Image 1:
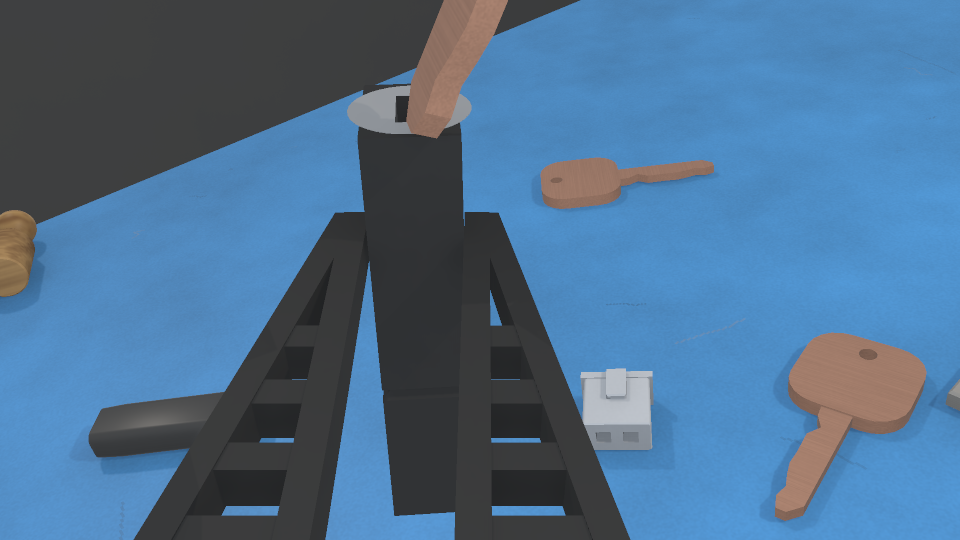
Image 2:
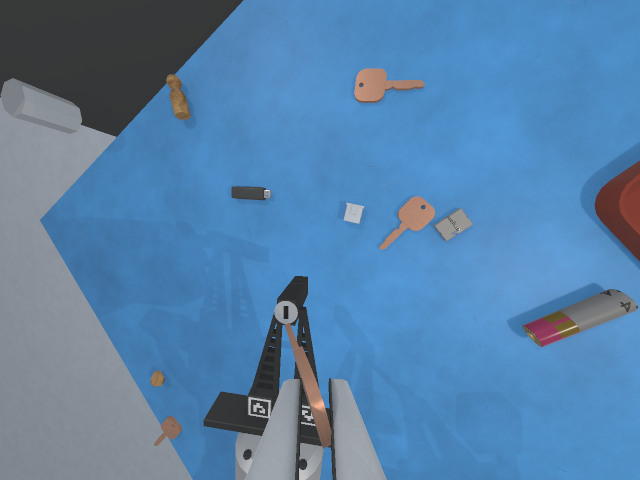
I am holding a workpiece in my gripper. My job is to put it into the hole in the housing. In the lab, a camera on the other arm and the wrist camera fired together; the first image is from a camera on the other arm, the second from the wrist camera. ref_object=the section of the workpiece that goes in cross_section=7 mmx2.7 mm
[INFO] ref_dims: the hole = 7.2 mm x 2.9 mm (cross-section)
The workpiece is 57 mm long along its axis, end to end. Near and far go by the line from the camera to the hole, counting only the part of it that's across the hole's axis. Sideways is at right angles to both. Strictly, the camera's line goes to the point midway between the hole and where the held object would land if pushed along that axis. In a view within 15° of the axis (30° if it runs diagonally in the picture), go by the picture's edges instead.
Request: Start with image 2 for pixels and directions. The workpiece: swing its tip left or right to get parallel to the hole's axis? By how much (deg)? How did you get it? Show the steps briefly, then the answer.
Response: Tip at (287, 326)
50 mm back along its center line: (316, 406)
If it were straight, that would be at (253, 398)
The difference has a component of 61.2 px right
At about 3.11 px/mm, that's 61.2 / 3.11 = 19.7 mm
Its rear end leans asin(19.7 / 50) = 23° that way, so its tip points left
So: right, 23°
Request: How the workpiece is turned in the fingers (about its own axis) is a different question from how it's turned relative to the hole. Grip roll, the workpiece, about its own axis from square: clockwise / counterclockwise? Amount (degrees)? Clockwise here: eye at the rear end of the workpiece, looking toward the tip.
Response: counterclockwise, 13°
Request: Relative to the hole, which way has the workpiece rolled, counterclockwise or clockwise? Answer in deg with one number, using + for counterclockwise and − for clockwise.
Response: 15
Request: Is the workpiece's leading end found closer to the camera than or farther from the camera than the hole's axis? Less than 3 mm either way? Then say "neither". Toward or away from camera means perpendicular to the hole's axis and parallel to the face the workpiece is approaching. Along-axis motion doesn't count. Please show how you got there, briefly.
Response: Image 2: tip at (287, 326), hole at (285, 312)
Image 1: tip at (421, 129), hole at (409, 108)
Let g be the gap along the axis, d the offset away from image 2's camera, and s the offset to the right in image 2
s ≈ 4.3 mm
In image 2 it looks 5.7 mm out along the axis: 0.43 g + 0.9 d - 0.04 s = 5.7
In image 1 it looks -2.1 mm out along the axis: 0.93 g - 0.34 d - 0.17 s = -2.1
Solving: g = 0.8 mm, d = 6.2 mm
So: farther
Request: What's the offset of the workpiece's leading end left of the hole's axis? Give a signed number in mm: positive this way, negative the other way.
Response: -4.3
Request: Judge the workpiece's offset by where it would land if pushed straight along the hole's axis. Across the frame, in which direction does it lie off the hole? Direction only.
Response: right
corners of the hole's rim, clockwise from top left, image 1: (395, 96), (423, 95), (424, 121), (395, 122)
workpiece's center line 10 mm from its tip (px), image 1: (460, 38)
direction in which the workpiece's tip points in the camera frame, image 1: [-0.39, 0.74, 0.55]
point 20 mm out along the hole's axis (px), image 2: (276, 330)
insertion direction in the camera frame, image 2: [0.09, -0.10, 0.99]
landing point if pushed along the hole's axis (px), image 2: (288, 325)
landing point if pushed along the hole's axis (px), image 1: (421, 137)
